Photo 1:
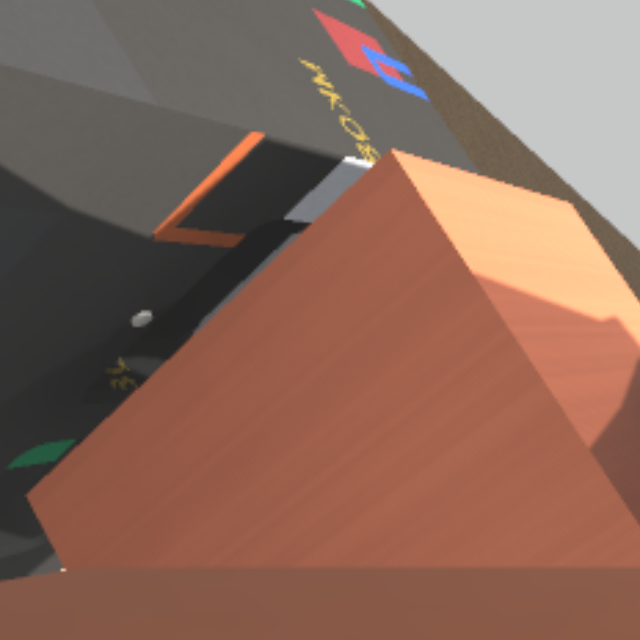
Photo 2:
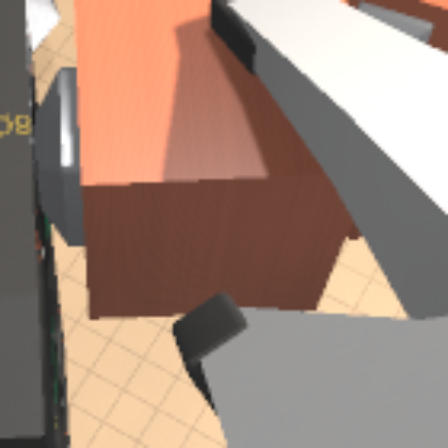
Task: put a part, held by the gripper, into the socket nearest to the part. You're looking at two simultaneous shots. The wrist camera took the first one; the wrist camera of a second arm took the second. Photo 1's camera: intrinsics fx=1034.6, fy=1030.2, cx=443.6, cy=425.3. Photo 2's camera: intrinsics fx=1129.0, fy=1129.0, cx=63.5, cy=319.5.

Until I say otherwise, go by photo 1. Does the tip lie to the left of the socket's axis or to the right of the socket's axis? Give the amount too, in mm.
5.7 mm right
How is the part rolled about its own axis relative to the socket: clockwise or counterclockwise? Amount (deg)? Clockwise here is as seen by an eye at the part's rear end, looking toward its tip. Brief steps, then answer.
Across its tip, its midline runs from [233, 323] to [326, 236]
Matched to the socket, that would run from [232, 323] to [326, 237]
So it's rolled about 1° counterclockwise
=> 1 degree counterclockwise
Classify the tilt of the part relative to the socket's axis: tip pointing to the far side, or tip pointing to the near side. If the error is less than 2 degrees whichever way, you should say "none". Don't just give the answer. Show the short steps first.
If it were straight, the part would be seen about 68° from end-on
It's seen about 67° from end-on
Its rear end leans 68 - 67 = 1° to the near side, so its tip points to the far side
=> none
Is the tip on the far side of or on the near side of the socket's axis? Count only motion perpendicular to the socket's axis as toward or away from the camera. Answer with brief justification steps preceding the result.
Photo 1: tip at [278, 281], socket at [236, 317]
Photo 2: tip at [38, 162], socket at [39, 181]
Let g be the gap along the axis, d the offset away from photo 1's camera, and s the offset to the right in photo 1
s ≈ 5.7 mm
In photo 1 it looks -1.0 mm out along the axis: 0.93 g + 0.36 d - 0.01 s = -1.0
In photo 2 it looks -3.3 mm across the axis (down is positive): -0.49 d - 0.87 s = -3.3
Solving: g = 0.3 mm, d = -3.4 mm
=> near side
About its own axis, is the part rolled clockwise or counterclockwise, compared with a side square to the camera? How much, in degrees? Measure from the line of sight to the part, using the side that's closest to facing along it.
29 degrees counterclockwise
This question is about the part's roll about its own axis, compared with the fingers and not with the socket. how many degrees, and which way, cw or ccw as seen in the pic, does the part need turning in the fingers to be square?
18° cw
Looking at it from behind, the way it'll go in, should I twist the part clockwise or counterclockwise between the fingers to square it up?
clockwise
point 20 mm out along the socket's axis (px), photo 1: [332, 472]
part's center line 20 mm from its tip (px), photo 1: [376, 440]
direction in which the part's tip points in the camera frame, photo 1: [-0.52, -0.83, 0.19]
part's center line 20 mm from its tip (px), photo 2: [152, 157]
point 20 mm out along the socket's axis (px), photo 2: [149, 174]
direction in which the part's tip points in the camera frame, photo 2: [-1.00, 0.04, 0.03]
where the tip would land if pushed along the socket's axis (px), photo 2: [36, 162]
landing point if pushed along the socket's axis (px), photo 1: [277, 279]
